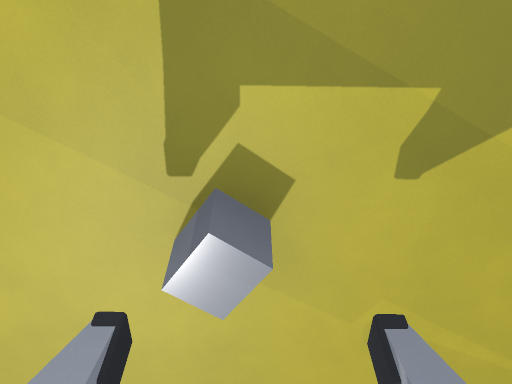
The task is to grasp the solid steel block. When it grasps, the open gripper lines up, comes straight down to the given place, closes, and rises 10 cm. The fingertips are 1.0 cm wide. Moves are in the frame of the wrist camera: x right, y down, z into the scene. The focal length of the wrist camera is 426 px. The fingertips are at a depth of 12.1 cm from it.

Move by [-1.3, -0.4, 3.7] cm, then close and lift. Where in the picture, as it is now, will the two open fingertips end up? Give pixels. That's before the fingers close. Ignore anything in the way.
[124, 283] and [307, 285]

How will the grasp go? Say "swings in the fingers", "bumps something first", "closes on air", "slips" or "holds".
slips

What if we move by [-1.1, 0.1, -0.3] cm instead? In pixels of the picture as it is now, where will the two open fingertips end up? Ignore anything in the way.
[86, 332] and [332, 335]

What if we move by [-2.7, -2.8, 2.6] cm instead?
[72, 221] and [270, 223]

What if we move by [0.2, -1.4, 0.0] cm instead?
[138, 276] and [378, 278]

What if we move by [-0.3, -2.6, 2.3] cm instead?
[140, 227] and [342, 229]

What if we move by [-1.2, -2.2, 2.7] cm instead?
[119, 239] and [315, 241]

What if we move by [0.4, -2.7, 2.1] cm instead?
[160, 226] and [363, 228]
